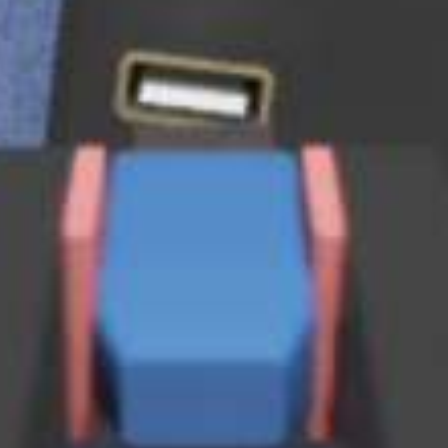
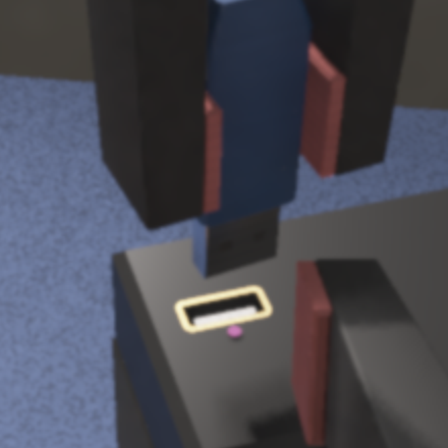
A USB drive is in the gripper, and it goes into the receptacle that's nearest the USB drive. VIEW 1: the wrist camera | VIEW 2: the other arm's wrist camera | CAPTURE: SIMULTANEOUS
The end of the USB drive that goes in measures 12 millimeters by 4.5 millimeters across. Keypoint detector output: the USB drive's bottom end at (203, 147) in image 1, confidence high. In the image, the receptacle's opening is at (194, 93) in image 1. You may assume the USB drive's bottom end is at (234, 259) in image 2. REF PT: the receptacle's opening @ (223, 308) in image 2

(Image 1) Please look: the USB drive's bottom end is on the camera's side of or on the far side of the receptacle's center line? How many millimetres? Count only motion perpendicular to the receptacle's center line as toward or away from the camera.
Far side, 1 mm
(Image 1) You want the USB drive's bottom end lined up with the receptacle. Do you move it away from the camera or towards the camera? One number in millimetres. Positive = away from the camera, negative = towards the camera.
-1
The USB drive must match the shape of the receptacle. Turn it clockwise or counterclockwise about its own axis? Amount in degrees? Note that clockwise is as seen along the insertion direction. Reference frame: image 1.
Clockwise, 7.9°
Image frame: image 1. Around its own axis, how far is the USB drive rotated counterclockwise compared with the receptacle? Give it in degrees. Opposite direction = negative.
7.9
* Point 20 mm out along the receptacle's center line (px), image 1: (193, 169)
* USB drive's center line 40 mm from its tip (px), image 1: (203, 355)
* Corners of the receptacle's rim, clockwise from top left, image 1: (130, 59), (265, 76), (257, 128), (123, 110)
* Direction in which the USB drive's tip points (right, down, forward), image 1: [0.00, -0.34, 0.94]
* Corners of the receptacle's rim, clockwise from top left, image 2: (180, 305), (256, 290), (267, 312), (189, 328)
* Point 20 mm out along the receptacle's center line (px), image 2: (227, 210)
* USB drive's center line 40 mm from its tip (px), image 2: (246, 29)
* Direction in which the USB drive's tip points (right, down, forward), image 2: [0.01, 0.73, 0.68]
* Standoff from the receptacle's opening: 11 mm
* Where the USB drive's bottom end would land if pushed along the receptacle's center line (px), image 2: (232, 312)
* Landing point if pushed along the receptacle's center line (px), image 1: (203, 106)
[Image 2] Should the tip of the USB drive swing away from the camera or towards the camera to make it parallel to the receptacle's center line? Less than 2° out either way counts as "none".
none
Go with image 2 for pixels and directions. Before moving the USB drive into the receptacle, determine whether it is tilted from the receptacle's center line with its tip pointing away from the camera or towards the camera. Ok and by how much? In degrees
Away, 0.9°
